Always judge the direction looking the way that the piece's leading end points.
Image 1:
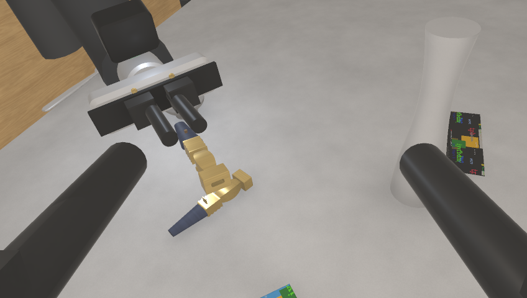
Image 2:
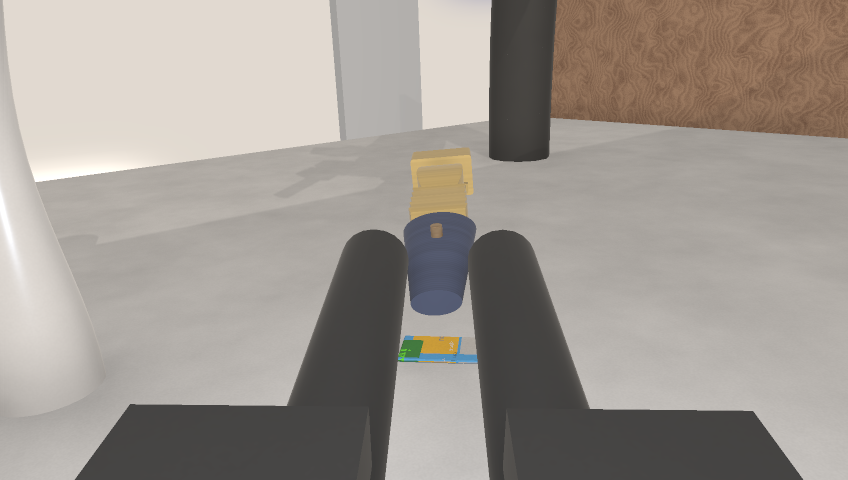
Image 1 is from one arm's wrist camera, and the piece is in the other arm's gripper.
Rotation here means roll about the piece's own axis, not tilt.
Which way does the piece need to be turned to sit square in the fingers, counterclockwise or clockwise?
Clockwise
